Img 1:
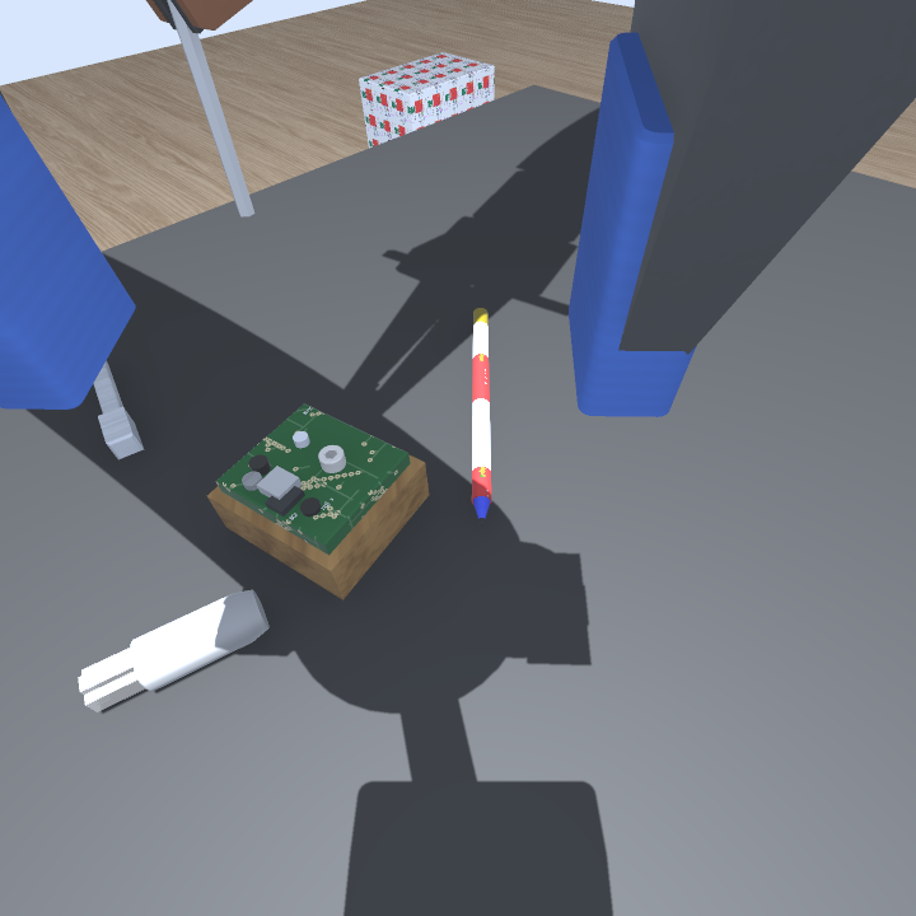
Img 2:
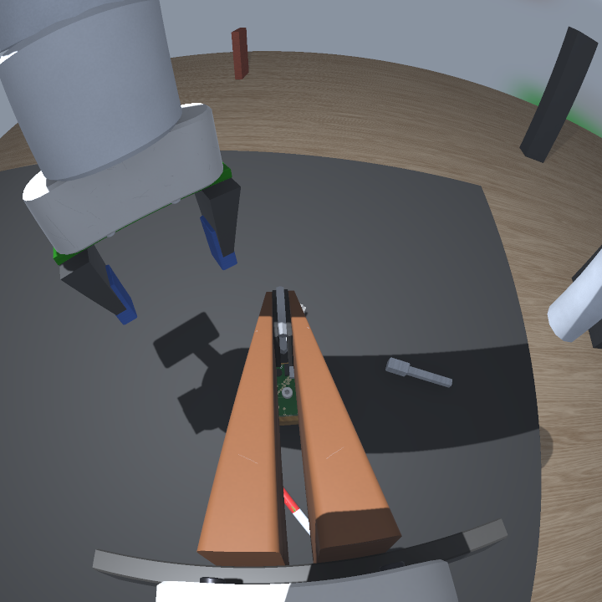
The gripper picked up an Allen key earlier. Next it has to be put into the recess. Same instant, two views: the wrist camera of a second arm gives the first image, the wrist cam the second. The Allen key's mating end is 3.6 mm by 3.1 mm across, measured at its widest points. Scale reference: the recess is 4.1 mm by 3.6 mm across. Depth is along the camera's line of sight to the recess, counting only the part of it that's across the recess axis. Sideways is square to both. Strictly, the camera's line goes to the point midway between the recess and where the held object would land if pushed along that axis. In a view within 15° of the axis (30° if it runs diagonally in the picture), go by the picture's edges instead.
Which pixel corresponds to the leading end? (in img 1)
[247, 214]
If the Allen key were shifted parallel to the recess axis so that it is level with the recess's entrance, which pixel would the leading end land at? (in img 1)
[327, 458]
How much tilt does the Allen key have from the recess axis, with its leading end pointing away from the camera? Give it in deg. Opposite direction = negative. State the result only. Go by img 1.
0
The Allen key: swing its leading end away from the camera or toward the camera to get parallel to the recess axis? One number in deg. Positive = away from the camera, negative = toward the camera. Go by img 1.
0
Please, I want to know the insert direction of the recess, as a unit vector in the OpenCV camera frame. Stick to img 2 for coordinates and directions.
[-0.02, 0.53, 0.85]
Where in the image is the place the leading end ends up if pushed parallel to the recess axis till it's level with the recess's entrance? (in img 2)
[286, 389]
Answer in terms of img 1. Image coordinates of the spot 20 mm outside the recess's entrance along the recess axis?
[317, 411]
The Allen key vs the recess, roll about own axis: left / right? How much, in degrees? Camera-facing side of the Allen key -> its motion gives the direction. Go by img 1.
Unclear from this view: somewhere between 12° left and 24° right. A closer look or another angle would help.
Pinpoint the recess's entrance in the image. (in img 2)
[287, 391]
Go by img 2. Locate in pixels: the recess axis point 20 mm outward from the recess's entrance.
[286, 384]
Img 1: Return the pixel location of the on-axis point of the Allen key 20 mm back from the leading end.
[214, 114]
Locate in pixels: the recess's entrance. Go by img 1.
[330, 453]
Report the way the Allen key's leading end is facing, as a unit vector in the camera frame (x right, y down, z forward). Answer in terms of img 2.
[-0.02, 0.53, 0.85]
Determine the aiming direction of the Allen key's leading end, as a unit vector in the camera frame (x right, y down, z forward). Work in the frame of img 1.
[0.02, 0.65, 0.76]
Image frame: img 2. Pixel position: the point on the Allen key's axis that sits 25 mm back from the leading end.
[282, 327]
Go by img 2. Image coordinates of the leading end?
[283, 347]
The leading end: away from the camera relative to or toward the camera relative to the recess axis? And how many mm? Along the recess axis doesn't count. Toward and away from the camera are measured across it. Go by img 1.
toward, 1.5 mm
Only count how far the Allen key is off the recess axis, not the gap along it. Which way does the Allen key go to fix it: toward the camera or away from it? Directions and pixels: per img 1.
Away from the camera, 1.5 mm.
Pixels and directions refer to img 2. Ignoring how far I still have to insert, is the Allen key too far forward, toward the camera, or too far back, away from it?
It's too far back.
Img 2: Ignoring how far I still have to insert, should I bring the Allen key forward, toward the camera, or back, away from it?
I should bring it forward.
